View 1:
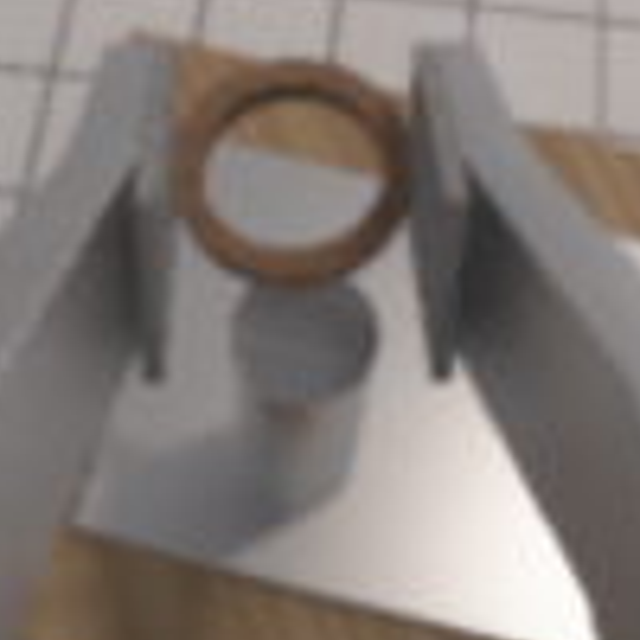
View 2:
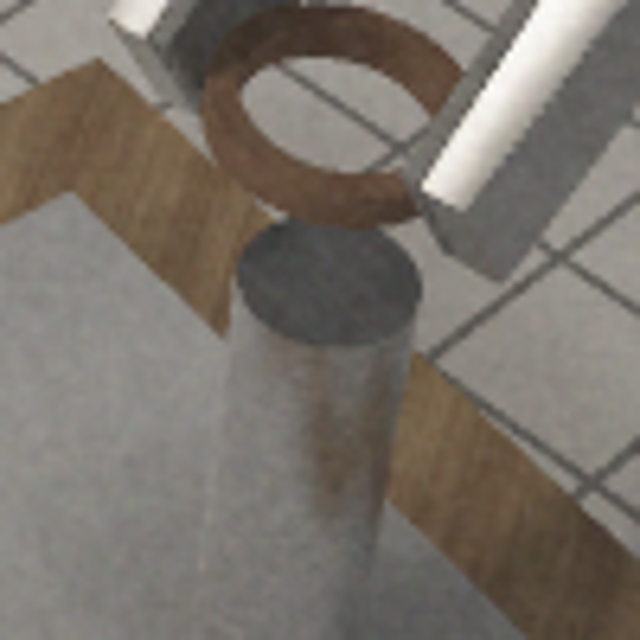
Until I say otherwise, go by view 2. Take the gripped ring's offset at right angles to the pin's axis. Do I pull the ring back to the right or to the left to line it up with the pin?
right
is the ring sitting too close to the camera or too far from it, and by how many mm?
too close to the camera, 7.5 mm
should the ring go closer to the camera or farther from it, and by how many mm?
farther from the camera, 7.5 mm
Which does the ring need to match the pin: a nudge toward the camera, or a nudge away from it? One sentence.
It needs a nudge away from the camera.
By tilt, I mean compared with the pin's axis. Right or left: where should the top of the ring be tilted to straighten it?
left
